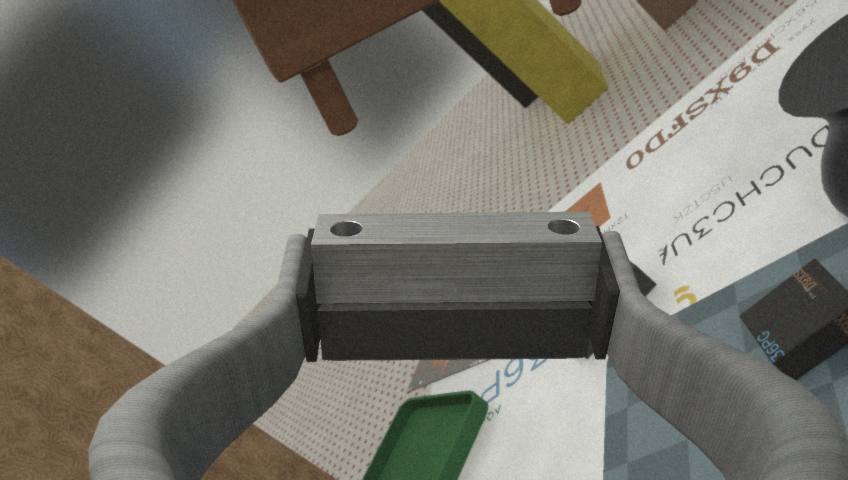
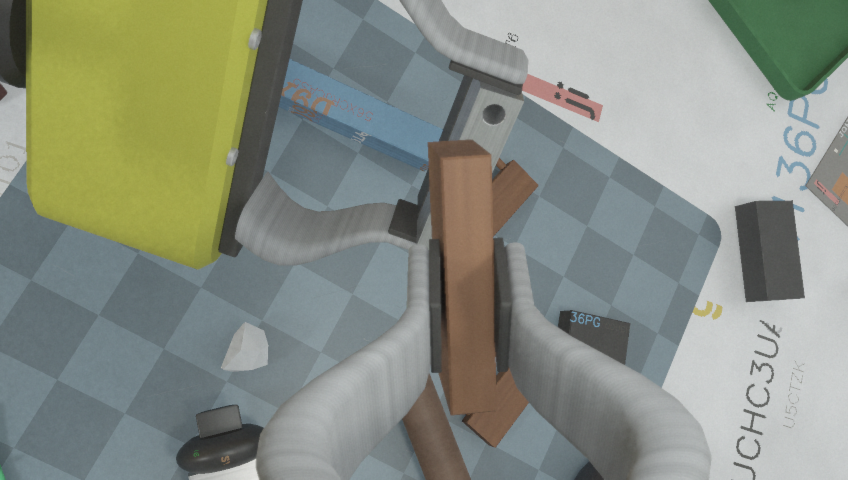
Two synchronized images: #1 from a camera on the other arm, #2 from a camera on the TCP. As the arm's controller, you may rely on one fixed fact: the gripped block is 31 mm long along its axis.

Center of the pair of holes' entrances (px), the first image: (455, 227)
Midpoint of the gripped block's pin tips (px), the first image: (459, 69)
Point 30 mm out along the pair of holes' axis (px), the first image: (457, 60)
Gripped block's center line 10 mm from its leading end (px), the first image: (433, 6)
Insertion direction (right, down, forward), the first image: [0.01, 0.87, 0.50]
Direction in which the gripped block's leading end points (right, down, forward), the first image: [0.39, 0.80, 0.46]
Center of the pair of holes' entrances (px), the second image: (466, 178)
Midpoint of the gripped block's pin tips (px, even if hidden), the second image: (446, 244)
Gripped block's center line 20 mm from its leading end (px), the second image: (460, 272)
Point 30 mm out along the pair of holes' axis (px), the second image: (472, 250)
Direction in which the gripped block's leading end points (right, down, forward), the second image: [-0.11, -0.27, 0.96]
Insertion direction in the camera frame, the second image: [0.00, -0.60, 0.80]
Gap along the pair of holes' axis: 30.4 mm
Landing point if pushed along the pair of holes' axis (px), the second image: (444, 172)
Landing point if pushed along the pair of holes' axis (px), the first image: (456, 244)
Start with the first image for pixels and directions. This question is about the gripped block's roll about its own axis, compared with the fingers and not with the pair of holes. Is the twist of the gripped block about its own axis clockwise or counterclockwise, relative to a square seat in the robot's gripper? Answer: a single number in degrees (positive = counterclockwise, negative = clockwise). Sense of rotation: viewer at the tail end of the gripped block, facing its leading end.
1
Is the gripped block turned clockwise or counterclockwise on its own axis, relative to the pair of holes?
Counterclockwise
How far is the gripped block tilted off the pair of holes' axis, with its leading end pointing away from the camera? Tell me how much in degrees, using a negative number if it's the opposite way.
1
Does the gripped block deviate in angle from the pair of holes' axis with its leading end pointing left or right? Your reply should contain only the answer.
Right
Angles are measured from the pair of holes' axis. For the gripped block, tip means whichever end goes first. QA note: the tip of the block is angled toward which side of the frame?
Right
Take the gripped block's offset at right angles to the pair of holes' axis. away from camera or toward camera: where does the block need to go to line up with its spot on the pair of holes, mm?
away from camera, 6.1 mm
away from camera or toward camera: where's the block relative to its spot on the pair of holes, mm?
toward camera, 6.1 mm
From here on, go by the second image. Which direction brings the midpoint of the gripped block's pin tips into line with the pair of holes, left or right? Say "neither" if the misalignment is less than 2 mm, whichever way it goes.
Right
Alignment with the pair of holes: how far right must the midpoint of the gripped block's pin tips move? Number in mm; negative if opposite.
5.7
